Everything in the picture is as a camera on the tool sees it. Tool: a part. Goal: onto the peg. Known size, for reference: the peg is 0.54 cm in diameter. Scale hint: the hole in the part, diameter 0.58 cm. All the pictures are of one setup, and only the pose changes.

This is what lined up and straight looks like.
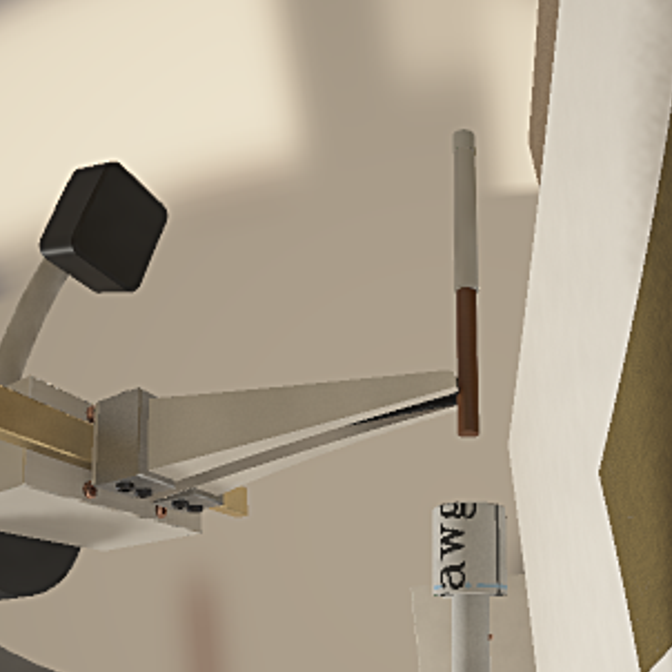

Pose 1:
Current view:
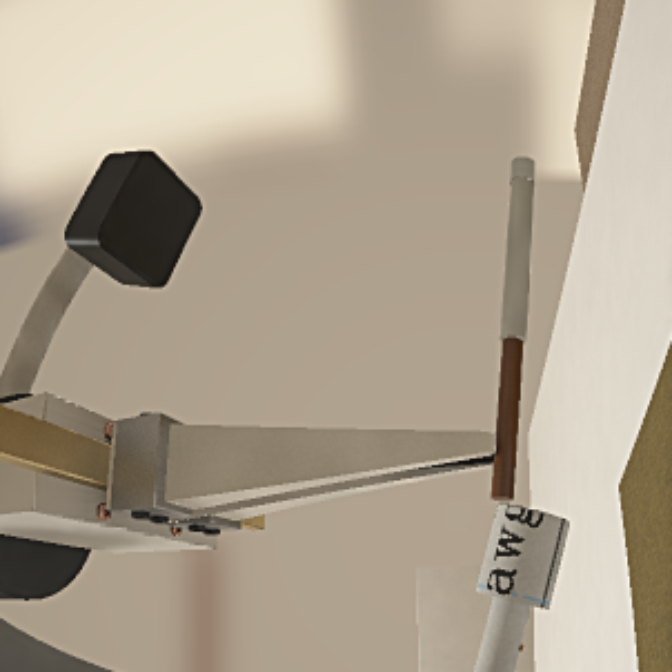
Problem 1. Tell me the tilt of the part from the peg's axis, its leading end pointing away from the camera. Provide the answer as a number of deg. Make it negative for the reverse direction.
-3
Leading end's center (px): (533, 513)

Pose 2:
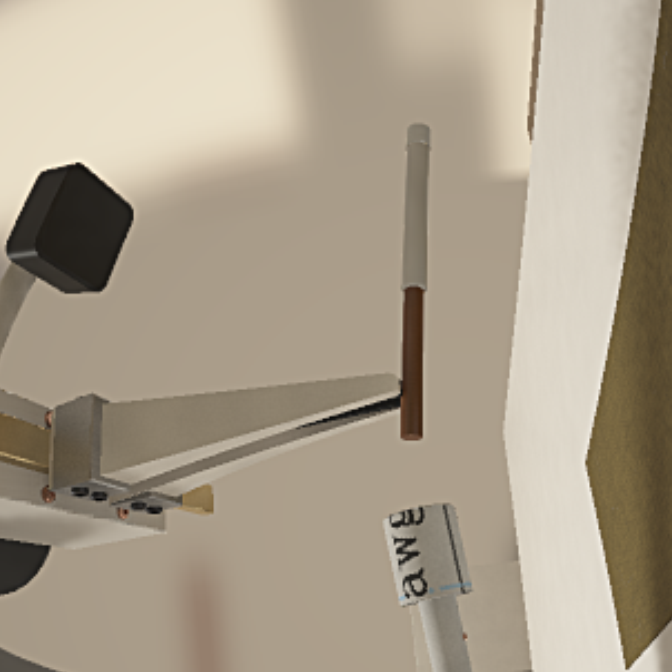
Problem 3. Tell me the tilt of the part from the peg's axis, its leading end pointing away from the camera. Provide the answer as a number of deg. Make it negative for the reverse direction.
1
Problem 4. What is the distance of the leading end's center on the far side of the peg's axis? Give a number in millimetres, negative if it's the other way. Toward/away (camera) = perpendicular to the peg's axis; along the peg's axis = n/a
0.8
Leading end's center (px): (418, 513)

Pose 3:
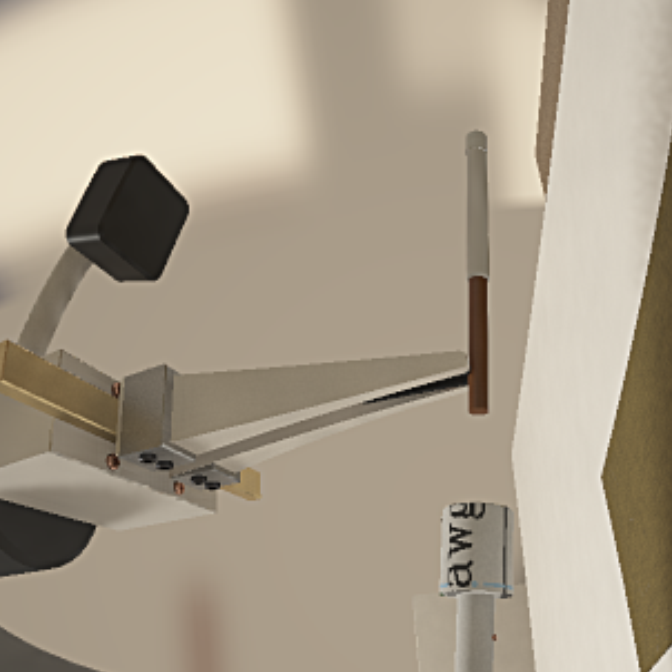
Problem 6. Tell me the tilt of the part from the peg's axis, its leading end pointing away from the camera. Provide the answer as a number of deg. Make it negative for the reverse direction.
2
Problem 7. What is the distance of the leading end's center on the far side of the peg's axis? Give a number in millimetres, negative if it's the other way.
-3.5
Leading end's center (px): (478, 511)

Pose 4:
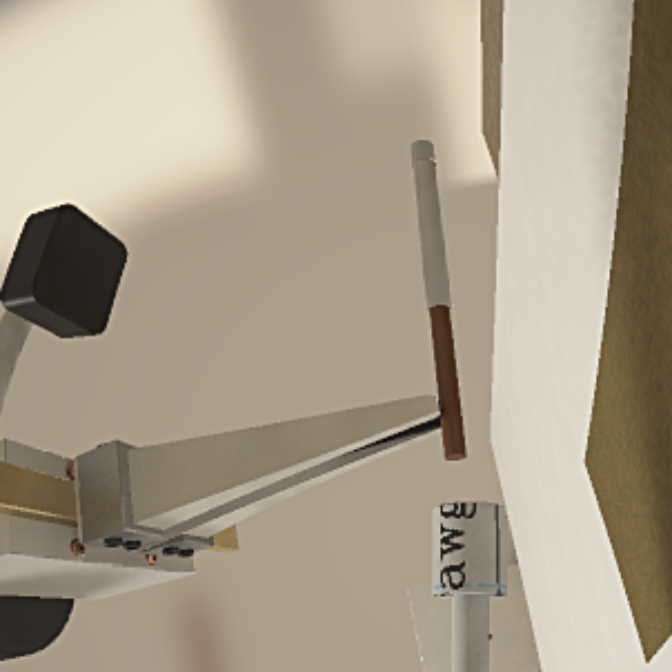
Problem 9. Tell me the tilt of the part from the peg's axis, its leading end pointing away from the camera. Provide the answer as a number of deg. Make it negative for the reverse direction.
1
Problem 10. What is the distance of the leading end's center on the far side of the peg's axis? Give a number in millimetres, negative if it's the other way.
1.3
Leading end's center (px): (469, 508)

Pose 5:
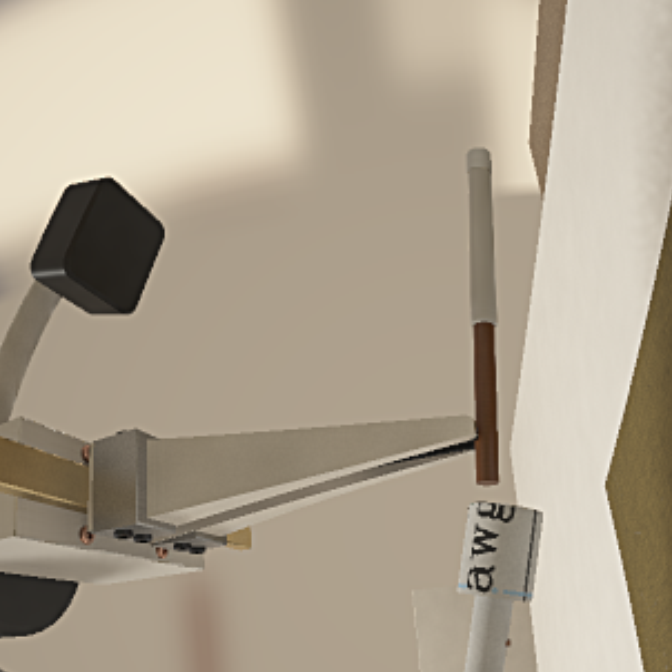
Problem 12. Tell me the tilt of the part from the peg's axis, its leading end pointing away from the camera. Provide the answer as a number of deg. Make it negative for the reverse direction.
-4
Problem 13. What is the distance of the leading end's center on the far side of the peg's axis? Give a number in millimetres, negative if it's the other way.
1.0
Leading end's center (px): (506, 508)
